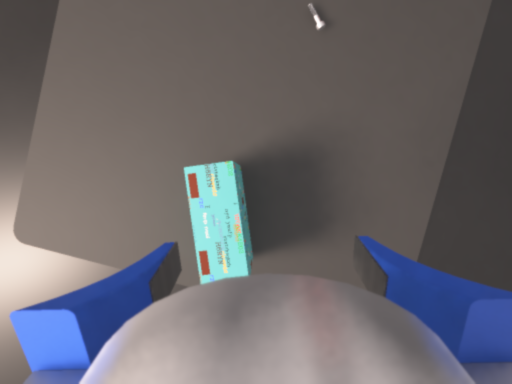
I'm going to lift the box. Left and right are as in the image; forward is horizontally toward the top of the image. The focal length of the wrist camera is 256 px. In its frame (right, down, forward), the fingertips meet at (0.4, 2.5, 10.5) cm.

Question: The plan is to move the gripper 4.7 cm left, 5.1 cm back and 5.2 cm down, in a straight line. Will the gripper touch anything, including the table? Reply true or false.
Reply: false

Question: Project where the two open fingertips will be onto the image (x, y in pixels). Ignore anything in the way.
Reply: (133, 310) and (245, 308)

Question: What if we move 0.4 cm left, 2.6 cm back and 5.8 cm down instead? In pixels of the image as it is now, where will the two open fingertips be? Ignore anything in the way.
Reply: (203, 269) and (314, 266)

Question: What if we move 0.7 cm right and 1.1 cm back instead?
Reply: (198, 281) and (371, 277)

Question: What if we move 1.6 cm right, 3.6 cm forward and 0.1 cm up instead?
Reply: (216, 168) and (395, 161)

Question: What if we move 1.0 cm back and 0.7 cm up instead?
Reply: (174, 286) and (359, 281)
